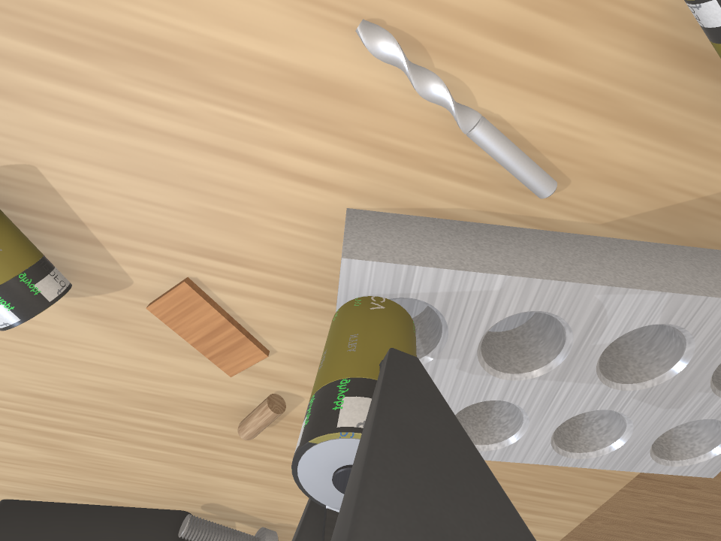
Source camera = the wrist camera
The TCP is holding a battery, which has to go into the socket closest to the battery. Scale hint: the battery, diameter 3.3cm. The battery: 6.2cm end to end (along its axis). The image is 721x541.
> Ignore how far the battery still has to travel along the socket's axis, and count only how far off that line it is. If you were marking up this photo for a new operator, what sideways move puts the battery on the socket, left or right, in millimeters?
Right, 10.7 mm
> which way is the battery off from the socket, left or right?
left
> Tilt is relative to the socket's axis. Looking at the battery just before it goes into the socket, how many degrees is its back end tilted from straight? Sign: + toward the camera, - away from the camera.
+4°
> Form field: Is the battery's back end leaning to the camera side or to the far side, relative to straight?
The back end leans 4° to the camera side.
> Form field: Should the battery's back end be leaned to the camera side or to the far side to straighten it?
The back end should be leaned 4° to the far side.
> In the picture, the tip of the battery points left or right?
right
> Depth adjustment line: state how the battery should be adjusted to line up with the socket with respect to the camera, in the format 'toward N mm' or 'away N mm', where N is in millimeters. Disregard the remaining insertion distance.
away 4.9 mm
